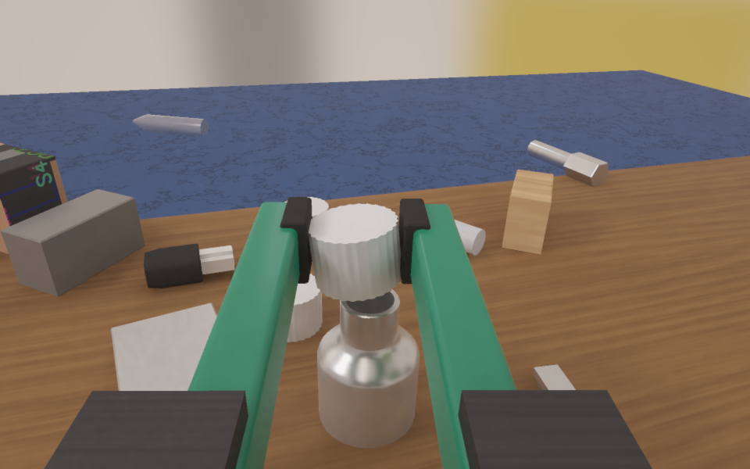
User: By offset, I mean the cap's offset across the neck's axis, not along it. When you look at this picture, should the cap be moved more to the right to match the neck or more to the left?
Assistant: right
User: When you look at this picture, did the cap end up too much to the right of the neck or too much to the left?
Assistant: left
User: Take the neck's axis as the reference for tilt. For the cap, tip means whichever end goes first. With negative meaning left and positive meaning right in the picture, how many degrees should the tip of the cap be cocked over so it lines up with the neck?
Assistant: -7°
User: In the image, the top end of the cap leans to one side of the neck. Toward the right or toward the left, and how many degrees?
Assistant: Toward the left, 7°
